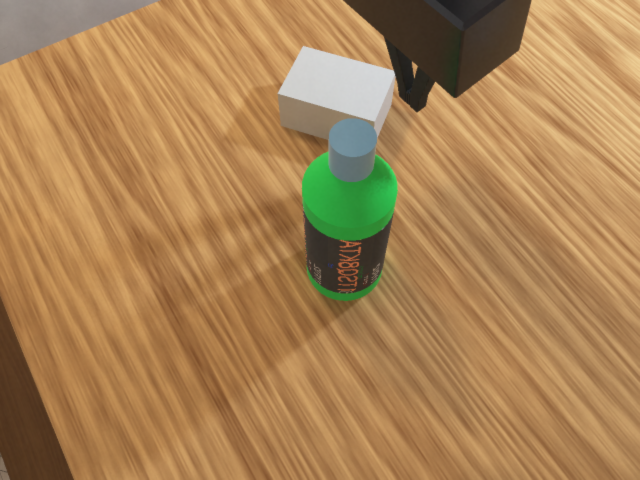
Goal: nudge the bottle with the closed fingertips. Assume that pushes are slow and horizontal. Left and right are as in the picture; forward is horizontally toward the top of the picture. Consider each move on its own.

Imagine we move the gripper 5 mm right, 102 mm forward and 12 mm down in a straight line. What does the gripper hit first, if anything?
Nothing

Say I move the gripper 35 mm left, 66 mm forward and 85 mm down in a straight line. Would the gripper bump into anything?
Yes
